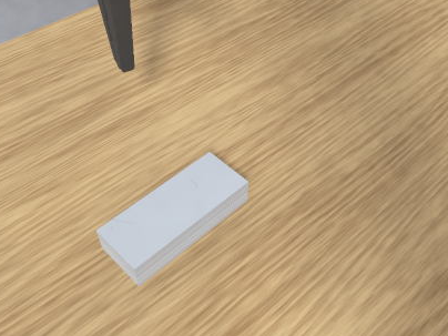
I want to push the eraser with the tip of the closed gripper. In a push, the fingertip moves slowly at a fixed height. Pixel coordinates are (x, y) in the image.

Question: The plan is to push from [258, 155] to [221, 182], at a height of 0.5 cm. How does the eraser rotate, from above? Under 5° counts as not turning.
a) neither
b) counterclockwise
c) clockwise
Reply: a
